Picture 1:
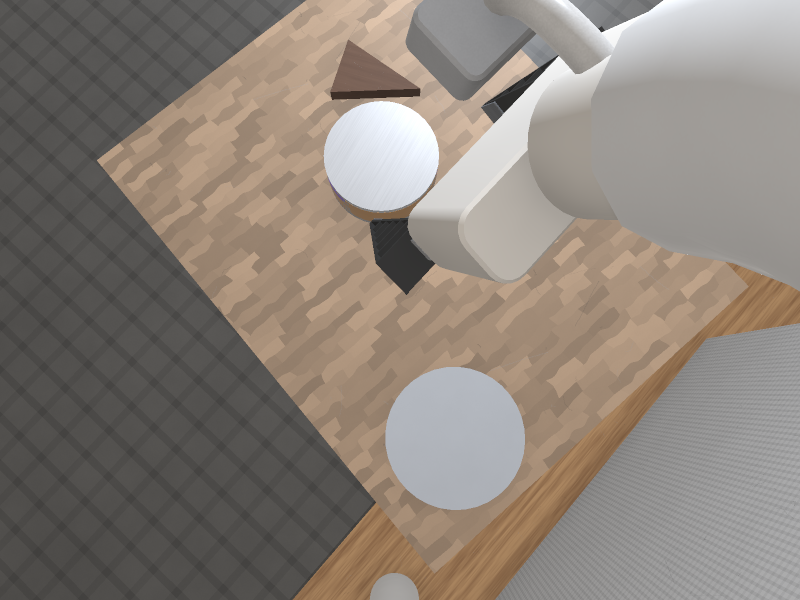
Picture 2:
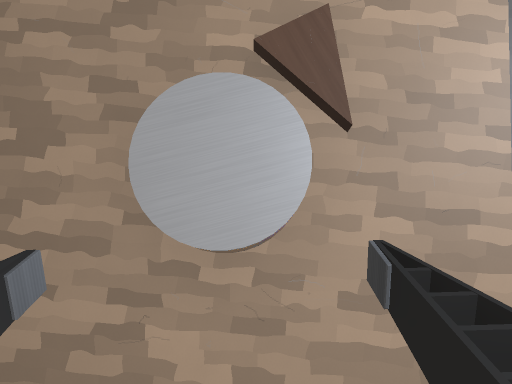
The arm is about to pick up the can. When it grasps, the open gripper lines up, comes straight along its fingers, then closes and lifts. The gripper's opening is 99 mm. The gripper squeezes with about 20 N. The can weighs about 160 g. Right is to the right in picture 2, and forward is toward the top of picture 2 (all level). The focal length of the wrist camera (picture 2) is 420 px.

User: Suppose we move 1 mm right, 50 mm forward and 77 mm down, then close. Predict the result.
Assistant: It's held firmly, and lifts cleanly.

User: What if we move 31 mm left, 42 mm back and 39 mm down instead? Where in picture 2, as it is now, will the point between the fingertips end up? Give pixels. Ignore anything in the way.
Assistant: [135, 378]

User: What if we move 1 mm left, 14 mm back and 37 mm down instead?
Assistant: [214, 302]

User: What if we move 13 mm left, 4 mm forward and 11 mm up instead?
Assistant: [155, 249]

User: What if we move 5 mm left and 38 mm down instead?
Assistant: [203, 265]
